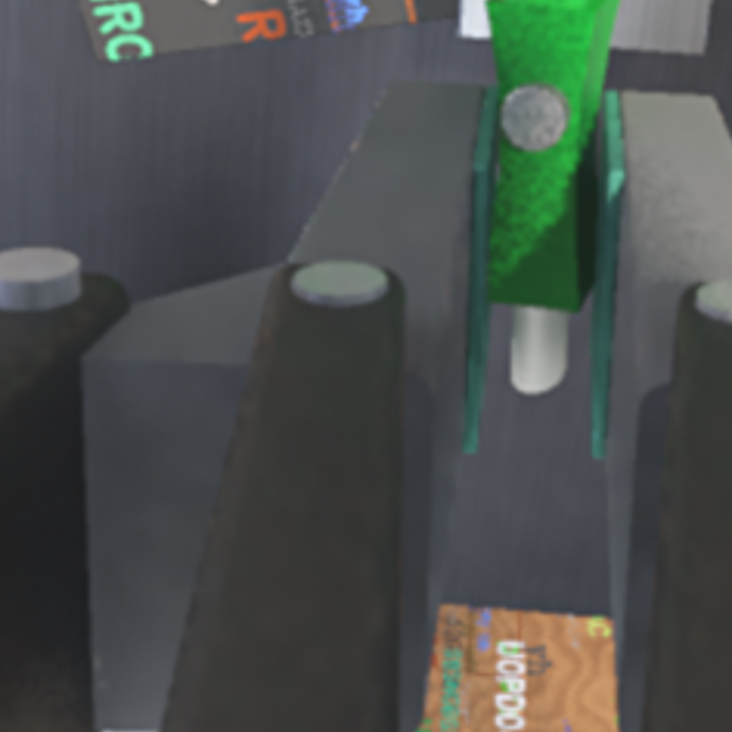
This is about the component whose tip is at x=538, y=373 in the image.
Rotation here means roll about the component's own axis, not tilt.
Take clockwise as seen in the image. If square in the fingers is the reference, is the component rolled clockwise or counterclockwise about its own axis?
clockwise
